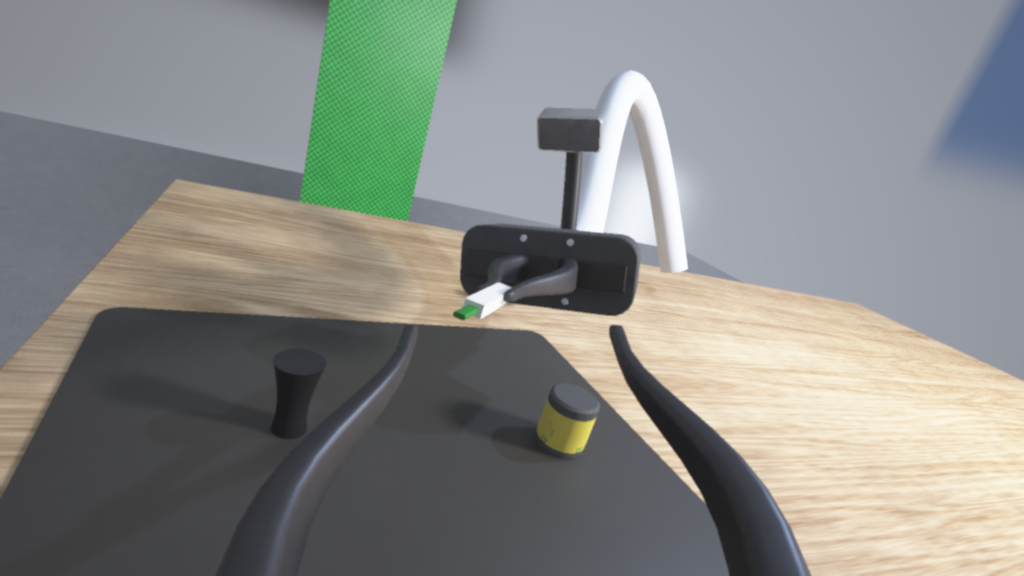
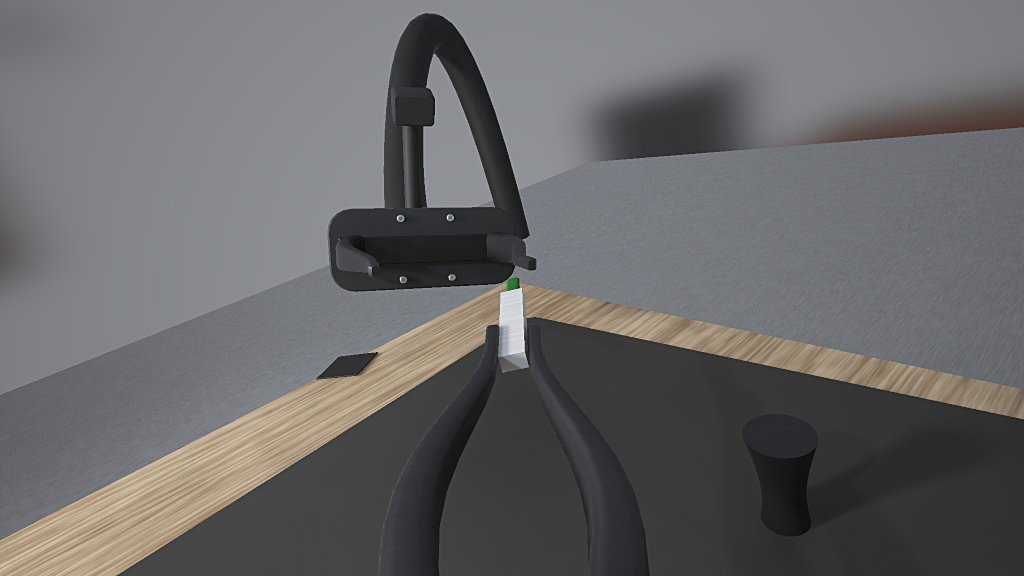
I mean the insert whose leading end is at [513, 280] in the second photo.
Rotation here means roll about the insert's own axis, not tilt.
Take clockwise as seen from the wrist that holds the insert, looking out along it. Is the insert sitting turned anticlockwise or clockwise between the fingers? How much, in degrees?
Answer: anticlockwise, 14°
